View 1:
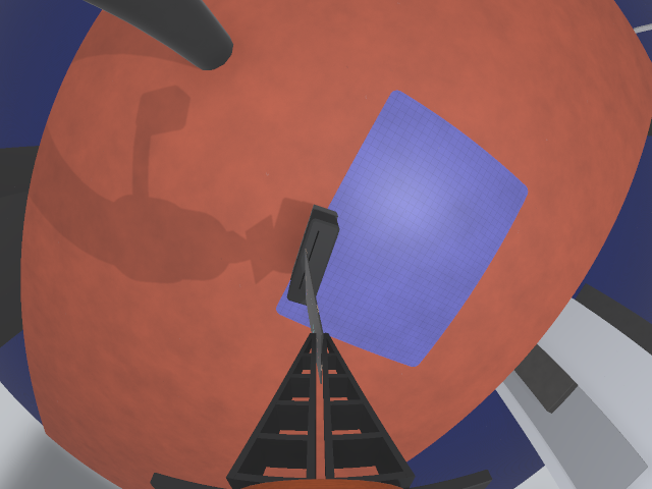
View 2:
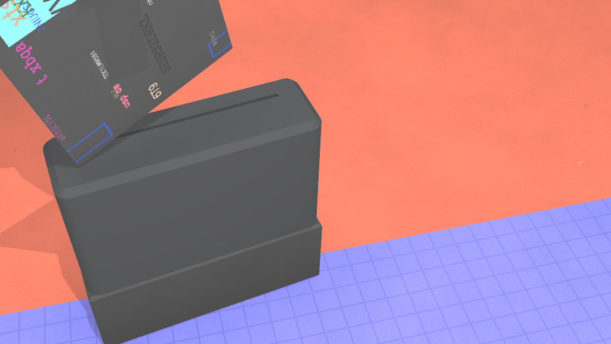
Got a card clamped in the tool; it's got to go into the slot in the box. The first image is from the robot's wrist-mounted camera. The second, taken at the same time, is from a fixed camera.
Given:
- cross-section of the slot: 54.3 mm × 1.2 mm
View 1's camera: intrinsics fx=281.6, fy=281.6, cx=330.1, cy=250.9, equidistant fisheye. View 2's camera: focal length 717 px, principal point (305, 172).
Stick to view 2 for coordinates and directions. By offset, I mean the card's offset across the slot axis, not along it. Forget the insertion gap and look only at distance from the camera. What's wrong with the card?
Too close to the camera.

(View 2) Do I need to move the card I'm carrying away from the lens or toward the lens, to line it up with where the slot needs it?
I need to move it away from the lens.

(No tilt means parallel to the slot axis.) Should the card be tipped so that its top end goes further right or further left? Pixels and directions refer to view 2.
right

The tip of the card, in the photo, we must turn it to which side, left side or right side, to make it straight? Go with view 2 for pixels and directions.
left

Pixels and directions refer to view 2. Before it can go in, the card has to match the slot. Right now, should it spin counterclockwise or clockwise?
clockwise

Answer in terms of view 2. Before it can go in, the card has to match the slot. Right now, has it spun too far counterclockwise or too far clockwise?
counterclockwise

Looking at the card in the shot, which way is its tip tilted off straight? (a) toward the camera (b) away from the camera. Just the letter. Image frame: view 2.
b

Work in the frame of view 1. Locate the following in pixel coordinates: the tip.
(305, 274)

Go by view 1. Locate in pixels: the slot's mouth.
(308, 261)

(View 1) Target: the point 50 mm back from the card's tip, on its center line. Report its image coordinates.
(313, 319)

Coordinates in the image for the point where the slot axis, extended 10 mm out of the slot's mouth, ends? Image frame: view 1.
(308, 265)

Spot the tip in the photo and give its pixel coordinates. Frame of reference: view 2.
(157, 104)

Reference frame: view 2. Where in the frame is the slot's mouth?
(190, 117)

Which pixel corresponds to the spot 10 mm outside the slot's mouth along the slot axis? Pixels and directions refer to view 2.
(187, 91)

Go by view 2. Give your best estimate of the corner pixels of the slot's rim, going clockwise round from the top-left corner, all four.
(100, 139), (273, 94), (275, 96), (101, 142)

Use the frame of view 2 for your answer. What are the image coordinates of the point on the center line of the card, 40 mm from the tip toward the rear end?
(110, 11)

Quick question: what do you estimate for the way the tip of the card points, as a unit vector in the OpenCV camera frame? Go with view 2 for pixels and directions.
[0.09, 0.45, 0.89]

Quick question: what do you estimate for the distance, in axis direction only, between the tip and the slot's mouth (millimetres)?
8.5 mm

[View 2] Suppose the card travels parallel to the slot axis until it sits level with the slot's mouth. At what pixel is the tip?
(161, 127)

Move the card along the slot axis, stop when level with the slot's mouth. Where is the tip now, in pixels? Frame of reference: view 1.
(306, 270)
